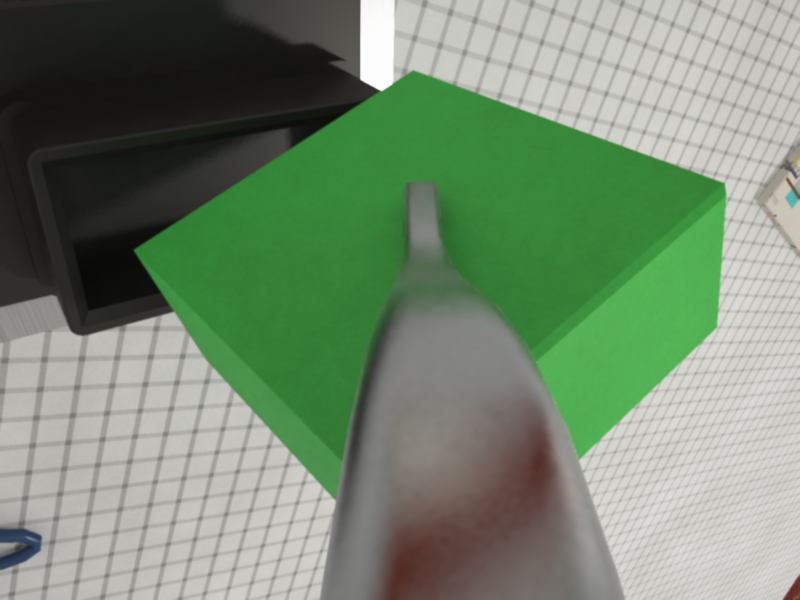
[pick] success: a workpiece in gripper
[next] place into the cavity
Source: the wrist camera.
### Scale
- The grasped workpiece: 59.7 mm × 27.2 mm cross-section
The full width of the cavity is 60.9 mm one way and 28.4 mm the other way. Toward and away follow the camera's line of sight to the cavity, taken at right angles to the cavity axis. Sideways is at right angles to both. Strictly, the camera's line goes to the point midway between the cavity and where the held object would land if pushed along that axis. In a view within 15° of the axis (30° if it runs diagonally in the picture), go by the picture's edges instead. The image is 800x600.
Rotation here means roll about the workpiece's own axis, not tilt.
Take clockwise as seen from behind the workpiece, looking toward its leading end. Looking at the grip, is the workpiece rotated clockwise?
no
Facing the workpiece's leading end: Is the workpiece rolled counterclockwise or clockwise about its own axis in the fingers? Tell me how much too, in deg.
clockwise, 18°
